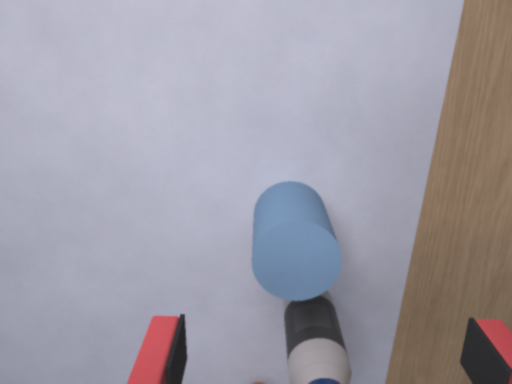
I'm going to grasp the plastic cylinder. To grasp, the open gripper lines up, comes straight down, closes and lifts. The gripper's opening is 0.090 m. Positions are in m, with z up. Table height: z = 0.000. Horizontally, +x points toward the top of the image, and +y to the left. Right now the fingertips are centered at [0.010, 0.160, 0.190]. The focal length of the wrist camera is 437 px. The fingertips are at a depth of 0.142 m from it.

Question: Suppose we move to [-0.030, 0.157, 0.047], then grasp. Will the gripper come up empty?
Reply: No

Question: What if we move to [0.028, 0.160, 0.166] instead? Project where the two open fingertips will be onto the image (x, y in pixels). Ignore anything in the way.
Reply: [194, 252] and [443, 255]

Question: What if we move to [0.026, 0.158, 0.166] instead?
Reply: [198, 256] and [446, 258]

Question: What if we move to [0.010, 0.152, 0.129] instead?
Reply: [225, 249] and [423, 251]

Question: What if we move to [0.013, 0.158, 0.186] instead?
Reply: [192, 322] and [465, 325]
